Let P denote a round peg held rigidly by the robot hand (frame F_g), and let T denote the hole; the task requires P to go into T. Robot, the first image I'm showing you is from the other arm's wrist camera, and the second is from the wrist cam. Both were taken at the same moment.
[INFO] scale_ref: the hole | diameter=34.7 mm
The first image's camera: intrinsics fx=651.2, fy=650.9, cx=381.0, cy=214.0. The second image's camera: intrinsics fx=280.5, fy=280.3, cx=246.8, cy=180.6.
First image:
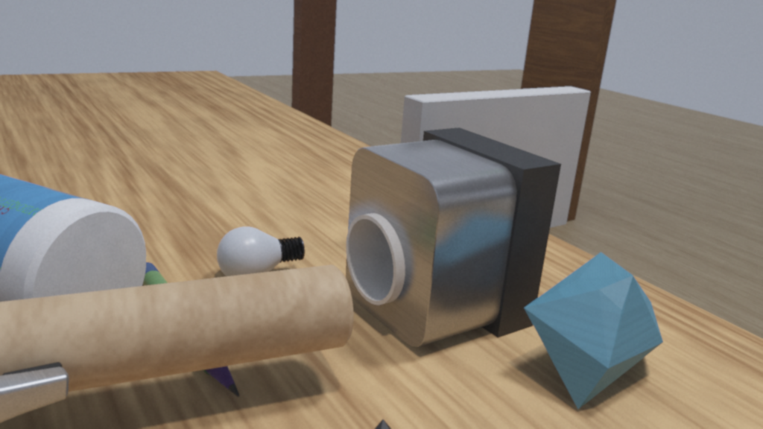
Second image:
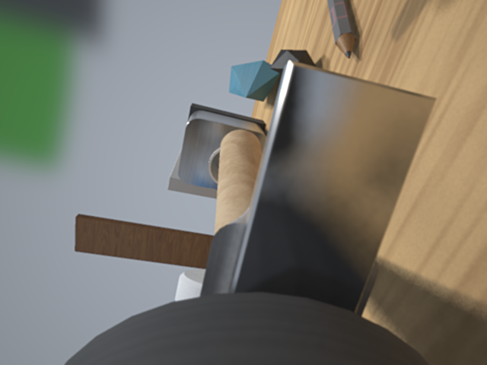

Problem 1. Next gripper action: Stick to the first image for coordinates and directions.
Tilt the round peg's back end 6° down in the image and 10° closer to the camera, pivoting on its tip. Shift the round peg 14 mm up in the image and 24 mm farther from the camera. Then slide it straight in.
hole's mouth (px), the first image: [369, 259]
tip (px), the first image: [341, 305]
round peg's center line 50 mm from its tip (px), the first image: [197, 324]
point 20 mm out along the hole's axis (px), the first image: [327, 269]
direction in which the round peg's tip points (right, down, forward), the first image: [0.92, -0.08, 0.38]
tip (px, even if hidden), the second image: [240, 147]
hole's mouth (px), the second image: [230, 167]
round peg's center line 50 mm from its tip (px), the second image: [242, 185]
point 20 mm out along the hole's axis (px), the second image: [231, 176]
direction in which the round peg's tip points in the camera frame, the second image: [-0.05, -0.56, 0.83]
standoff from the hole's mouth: 30 mm
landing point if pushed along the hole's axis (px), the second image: [237, 136]
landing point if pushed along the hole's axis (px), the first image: [409, 287]
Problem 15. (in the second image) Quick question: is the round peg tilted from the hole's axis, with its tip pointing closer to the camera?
yes
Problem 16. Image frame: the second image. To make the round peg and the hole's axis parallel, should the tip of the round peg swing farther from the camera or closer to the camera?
farther
